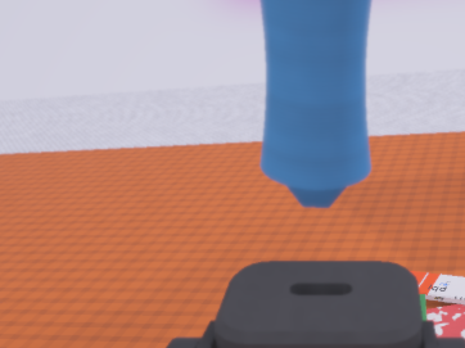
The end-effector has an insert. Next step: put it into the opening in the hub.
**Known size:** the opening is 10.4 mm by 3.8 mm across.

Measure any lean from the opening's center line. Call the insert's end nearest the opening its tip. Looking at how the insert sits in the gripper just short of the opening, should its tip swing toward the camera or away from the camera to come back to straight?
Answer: Its tip should swing 14° toward the camera.
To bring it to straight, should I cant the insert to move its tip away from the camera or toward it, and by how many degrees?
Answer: Tip toward the camera, 14°
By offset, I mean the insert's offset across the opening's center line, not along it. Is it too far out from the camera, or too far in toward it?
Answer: Too far in toward the camera, 4.9 mm.
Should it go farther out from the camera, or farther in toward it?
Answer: Farther out from the camera, 4.9 mm.
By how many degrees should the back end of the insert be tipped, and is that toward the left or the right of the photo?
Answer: 2°, toward the left.
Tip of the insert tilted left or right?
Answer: Left
